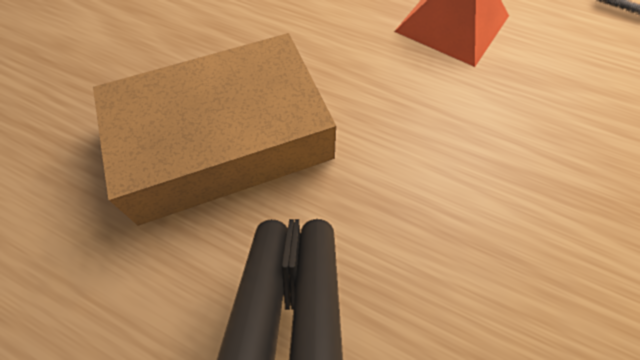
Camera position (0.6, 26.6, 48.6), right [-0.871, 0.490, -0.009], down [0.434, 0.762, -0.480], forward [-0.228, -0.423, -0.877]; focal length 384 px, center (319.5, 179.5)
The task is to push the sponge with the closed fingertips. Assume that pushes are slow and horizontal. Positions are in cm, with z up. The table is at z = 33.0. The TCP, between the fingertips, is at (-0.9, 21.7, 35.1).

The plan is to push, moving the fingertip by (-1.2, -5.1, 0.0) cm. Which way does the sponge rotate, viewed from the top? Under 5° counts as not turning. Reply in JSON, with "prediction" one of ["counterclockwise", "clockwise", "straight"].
{"prediction": "counterclockwise"}

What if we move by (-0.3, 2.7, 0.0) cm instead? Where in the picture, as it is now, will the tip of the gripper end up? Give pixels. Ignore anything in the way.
(338, 299)

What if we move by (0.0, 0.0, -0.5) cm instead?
(296, 243)

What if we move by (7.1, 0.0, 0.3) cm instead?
(98, 338)
